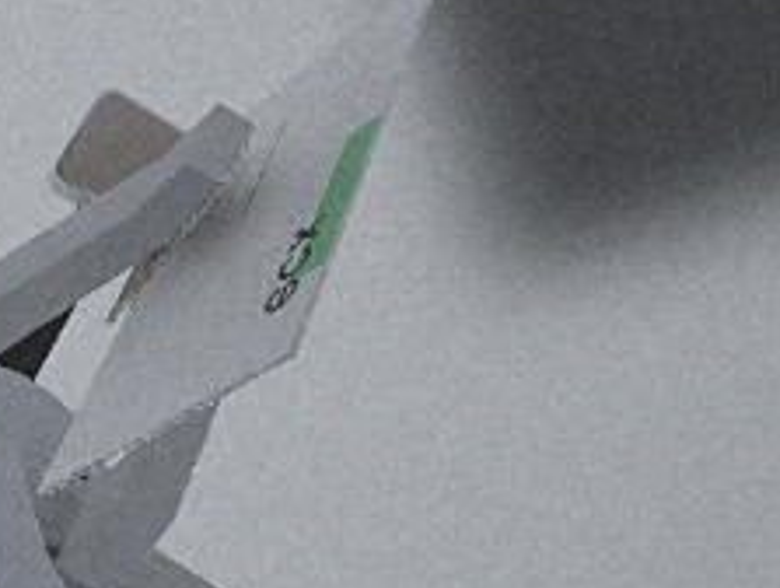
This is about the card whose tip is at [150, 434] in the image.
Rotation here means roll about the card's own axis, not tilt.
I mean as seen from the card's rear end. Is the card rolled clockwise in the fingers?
no
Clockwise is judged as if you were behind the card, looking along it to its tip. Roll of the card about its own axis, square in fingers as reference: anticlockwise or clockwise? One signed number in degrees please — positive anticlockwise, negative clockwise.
11.0
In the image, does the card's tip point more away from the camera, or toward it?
toward
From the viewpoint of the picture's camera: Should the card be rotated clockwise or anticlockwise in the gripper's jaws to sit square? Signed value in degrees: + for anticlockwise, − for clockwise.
11.0
